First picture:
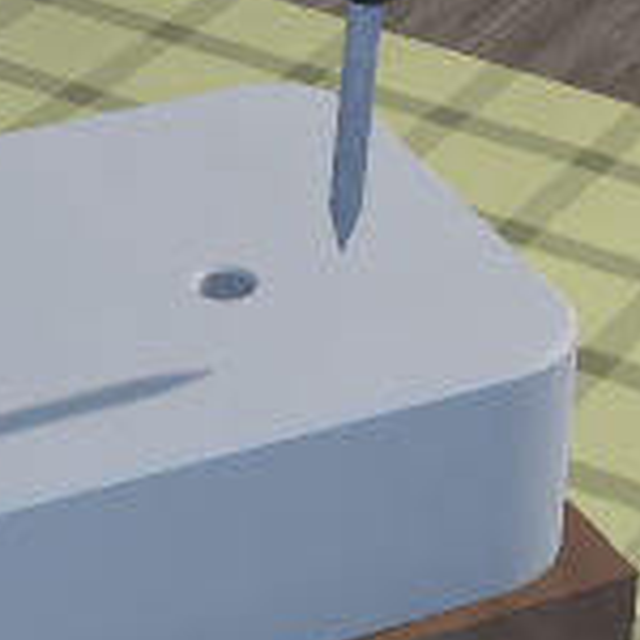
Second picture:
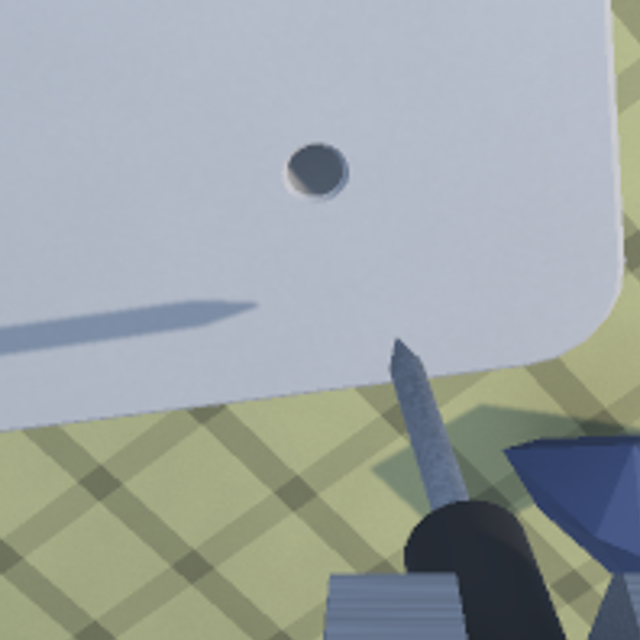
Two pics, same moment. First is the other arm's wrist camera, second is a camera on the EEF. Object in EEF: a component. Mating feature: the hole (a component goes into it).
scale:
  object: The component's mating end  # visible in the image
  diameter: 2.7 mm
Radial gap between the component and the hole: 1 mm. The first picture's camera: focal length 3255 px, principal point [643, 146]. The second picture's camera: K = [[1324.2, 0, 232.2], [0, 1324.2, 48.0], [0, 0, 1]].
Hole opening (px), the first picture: [224, 282]
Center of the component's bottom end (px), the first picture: [341, 249]
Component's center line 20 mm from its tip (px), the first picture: [362, 30]
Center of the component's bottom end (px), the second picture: [397, 340]
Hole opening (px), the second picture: [315, 173]
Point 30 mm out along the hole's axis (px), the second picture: [343, 373]
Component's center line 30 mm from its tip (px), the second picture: [483, 606]
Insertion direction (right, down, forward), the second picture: [0.00, -0.34, 0.94]
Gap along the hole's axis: 9 mm
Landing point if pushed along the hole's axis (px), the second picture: [386, 286]
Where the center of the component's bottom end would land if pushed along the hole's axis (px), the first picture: [338, 338]
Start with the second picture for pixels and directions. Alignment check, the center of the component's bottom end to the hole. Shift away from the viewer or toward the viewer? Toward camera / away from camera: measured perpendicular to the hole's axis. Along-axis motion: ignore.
Toward
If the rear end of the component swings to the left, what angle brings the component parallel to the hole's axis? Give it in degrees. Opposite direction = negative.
3
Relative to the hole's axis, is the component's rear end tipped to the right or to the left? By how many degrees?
Right, 3°
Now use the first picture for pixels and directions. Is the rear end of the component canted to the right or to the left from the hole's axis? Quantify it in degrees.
Right, 3°
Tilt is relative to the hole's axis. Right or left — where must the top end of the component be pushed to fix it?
It must be pushed to the left.
